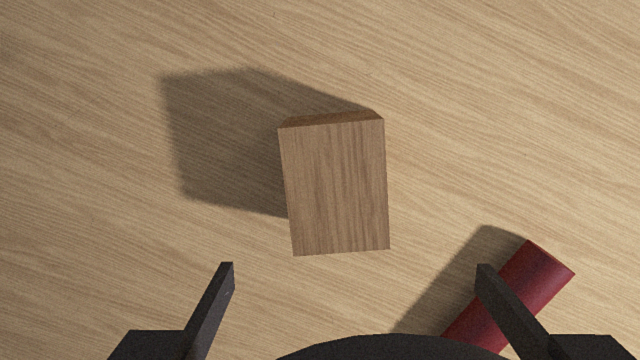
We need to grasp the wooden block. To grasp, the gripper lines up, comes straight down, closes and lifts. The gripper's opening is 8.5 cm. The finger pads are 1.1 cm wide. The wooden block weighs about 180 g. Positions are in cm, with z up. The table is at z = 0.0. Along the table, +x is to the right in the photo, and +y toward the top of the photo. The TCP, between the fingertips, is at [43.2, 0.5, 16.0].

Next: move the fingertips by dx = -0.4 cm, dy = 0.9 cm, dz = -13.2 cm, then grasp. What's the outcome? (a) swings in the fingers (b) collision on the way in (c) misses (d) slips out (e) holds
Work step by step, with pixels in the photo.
Open fingertips: [273, 162] and [397, 163]
Their height above the table: 2.8 cm
Way in: clear.
The fingers overlap it by 3.2 cm from their tips.
Width at the pads: 6.3 cm
Once gripped, the pads press on it about 5° from head-on.
Weight: about 180 g
Center of mass: [335, 178], 1.1 cm horizontally from the middle of where it's gripped
The pads can hold that.
Answer: e
